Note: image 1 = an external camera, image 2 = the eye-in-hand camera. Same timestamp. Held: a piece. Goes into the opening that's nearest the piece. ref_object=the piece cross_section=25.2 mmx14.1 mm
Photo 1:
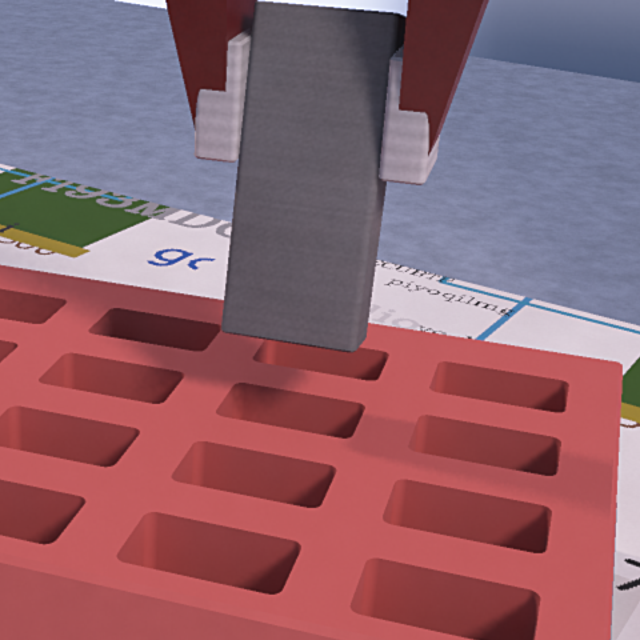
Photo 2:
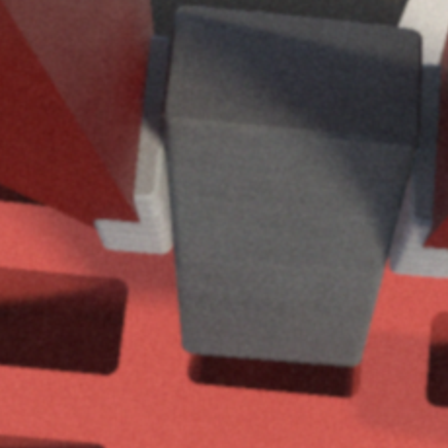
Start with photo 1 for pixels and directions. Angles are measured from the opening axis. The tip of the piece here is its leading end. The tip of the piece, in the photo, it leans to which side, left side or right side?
left

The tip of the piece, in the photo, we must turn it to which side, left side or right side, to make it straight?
right

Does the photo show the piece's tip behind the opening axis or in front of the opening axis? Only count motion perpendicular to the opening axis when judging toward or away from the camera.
behind

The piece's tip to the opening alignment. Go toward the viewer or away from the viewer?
toward

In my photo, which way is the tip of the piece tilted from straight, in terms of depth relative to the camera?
Toward the camera

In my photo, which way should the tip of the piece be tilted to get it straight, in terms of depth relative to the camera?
Away from the camera

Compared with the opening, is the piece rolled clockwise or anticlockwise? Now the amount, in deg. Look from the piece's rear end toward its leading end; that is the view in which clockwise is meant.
1 degree anticlockwise
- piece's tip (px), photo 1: [294, 335]
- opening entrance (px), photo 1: [291, 409]
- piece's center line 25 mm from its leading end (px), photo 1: [309, 201]
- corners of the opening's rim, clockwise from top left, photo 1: [236, 381], [367, 404], [350, 440], [213, 414]
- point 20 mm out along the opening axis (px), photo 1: [298, 312]
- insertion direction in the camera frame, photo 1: [-0.03, 0.90, 0.43]
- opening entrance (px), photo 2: [277, 342]
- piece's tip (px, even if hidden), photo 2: [275, 314]
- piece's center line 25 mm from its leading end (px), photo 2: [282, 232]
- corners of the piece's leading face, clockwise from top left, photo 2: [193, 265], [362, 280], [358, 364], [183, 350]
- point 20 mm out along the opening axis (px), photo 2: [280, 315]
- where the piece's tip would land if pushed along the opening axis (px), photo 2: [273, 335]
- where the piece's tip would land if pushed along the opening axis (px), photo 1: [288, 406]
